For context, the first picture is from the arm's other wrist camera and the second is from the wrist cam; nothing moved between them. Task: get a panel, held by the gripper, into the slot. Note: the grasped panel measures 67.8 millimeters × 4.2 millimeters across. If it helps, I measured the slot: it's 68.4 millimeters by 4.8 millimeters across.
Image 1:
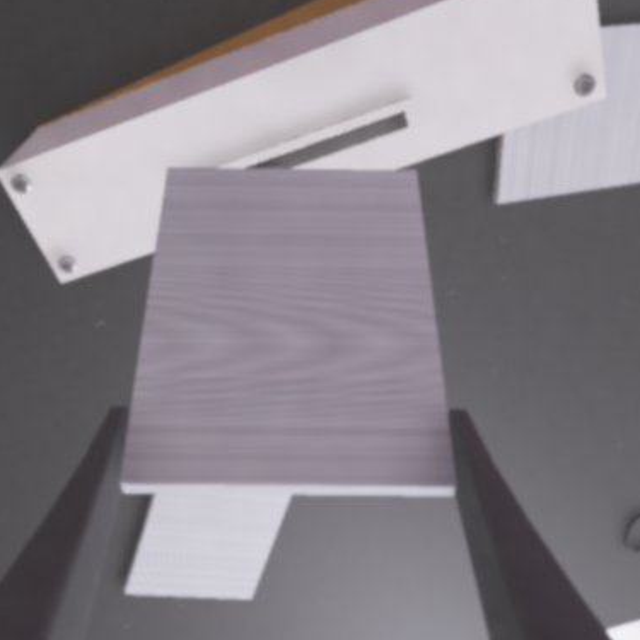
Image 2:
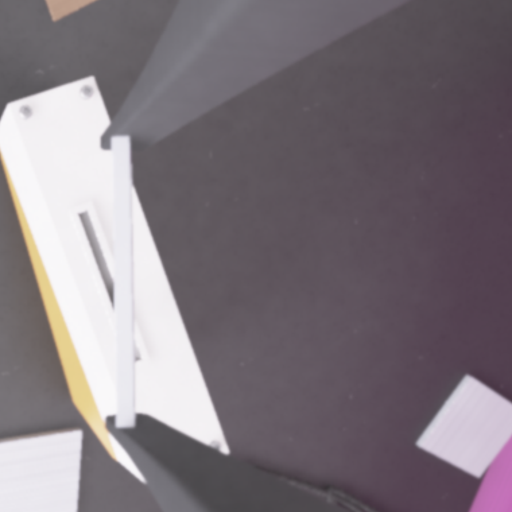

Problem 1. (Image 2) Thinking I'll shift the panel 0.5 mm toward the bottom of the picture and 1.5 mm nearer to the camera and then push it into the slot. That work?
Not yet. Tilt the panel's rear end 20° further from the camera, pivoting on its leading end. Roll it 20° anticlockwise, as seen from its rear end. Then make that move, and slide it straight in.
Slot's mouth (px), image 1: (294, 158)
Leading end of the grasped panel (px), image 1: (291, 174)
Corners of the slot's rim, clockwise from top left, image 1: (185, 188), (404, 110), (408, 127), (191, 203)
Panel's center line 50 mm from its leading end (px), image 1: (290, 312)
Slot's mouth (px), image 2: (110, 287)
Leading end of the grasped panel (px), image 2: (128, 284)
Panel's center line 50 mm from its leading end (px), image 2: (126, 283)
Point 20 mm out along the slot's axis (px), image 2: (126, 286)
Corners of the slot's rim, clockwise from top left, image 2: (77, 213), (87, 209), (143, 359), (133, 363)
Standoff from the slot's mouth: 18.6 mm
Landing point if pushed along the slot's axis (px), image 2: (114, 285)
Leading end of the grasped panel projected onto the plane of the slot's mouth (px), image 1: (292, 153)
